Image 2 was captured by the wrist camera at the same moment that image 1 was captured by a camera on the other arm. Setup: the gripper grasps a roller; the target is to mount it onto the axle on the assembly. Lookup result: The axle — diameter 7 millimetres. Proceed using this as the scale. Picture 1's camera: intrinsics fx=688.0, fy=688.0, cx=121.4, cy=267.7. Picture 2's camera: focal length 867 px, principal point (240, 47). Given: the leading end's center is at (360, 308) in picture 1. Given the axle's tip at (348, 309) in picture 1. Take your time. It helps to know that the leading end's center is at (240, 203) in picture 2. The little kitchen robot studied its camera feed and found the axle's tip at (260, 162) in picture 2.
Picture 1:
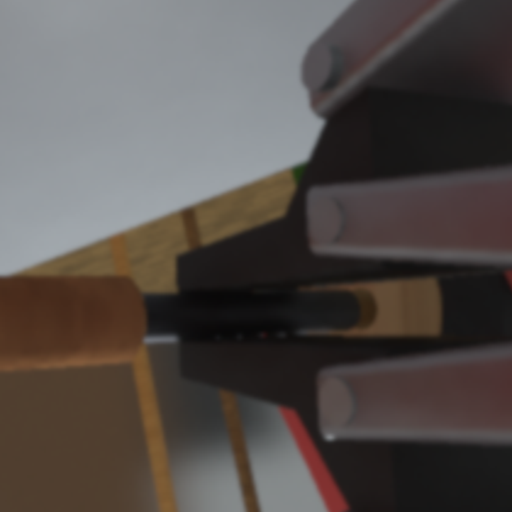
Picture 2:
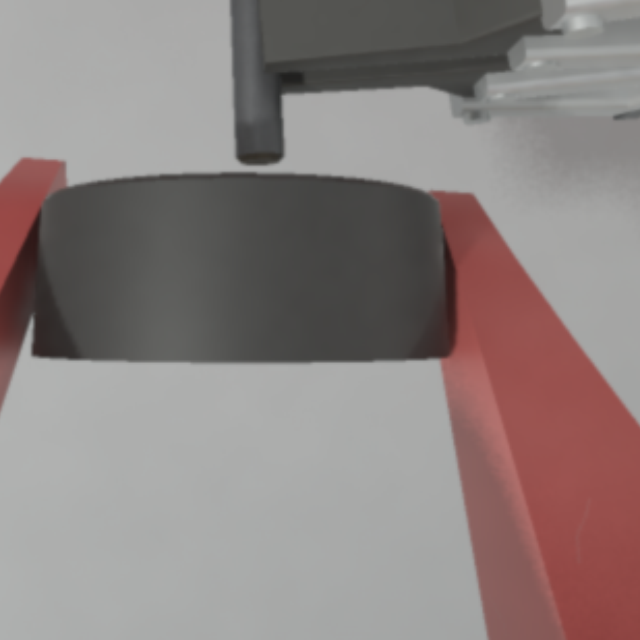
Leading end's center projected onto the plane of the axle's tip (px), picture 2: (239, 163)
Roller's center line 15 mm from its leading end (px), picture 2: (240, 318)
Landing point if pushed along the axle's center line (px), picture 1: (335, 309)
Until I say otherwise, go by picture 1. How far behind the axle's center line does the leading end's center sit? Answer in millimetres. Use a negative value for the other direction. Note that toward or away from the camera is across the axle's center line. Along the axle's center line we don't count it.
3
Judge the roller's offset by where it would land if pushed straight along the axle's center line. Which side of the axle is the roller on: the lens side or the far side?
the far side
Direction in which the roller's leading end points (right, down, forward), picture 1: [-0.88, 0.00, -0.47]
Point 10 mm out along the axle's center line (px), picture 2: (263, 235)
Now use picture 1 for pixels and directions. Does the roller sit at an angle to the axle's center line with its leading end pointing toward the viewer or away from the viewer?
Toward
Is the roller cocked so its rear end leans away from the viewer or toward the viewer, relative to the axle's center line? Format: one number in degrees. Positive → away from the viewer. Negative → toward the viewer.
2
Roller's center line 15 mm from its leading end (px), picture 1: (419, 306)
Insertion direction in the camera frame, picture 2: [-0.04, -0.95, 0.30]
